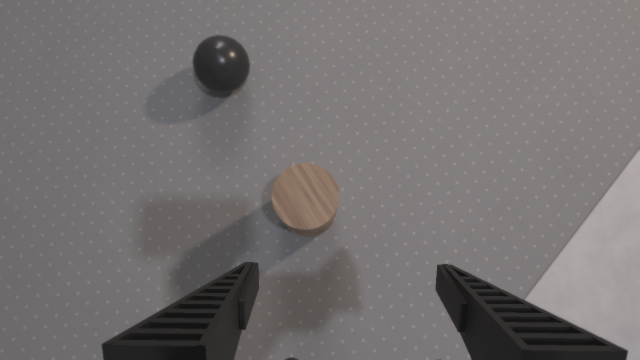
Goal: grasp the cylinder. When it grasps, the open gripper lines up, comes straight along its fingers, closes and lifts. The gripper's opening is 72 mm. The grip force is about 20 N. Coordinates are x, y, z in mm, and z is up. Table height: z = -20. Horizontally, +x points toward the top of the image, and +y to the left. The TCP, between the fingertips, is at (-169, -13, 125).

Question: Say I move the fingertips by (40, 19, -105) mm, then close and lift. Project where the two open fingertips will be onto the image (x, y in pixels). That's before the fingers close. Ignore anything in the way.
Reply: (256, 212) and (363, 213)

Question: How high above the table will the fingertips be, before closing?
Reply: 40 mm

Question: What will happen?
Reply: It's held firmly, and lifts cleanly.

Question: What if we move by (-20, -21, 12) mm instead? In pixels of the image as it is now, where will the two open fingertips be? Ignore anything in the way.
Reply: (308, 330) and (503, 333)
